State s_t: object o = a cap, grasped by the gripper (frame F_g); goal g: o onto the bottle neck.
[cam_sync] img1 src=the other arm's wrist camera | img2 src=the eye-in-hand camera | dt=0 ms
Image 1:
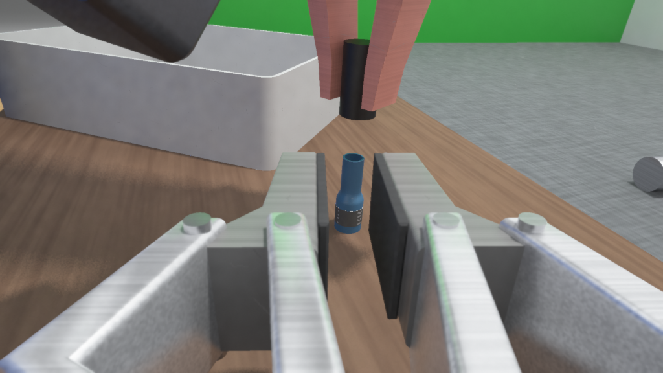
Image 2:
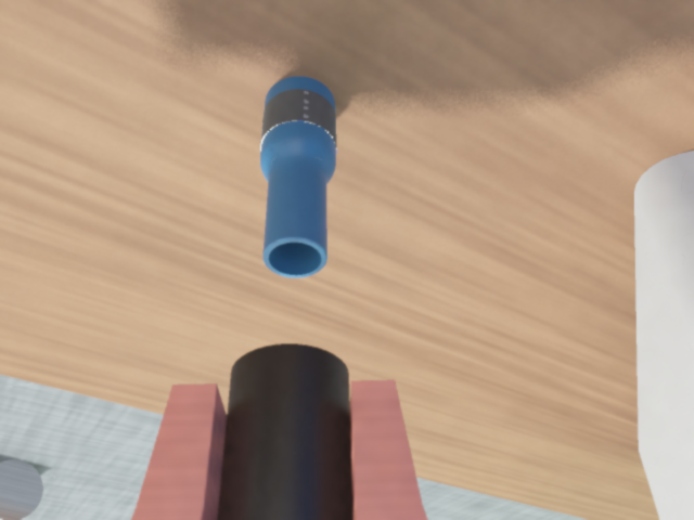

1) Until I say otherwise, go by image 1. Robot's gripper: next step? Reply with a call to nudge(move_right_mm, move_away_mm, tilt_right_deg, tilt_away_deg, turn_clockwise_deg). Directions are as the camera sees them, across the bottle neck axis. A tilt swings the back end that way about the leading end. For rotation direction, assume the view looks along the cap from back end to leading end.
nudge(0.0, 0.2, 0, 0, 0)
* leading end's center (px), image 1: (357, 114)
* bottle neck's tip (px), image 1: (353, 157)
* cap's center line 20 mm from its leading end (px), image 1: (361, 69)
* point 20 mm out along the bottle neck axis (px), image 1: (357, 116)
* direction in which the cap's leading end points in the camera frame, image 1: [-0.05, 0.88, 0.46]
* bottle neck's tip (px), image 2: (295, 259)
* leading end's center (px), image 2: (290, 373)
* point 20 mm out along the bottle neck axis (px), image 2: (291, 369)
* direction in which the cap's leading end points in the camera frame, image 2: [-0.03, -0.78, 0.63]
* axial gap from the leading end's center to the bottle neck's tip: 20.7 mm
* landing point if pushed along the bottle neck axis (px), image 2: (294, 258)
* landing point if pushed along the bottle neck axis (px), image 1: (353, 157)
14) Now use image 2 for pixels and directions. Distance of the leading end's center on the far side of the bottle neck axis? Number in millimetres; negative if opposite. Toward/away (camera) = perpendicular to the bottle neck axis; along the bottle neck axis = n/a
-0.2
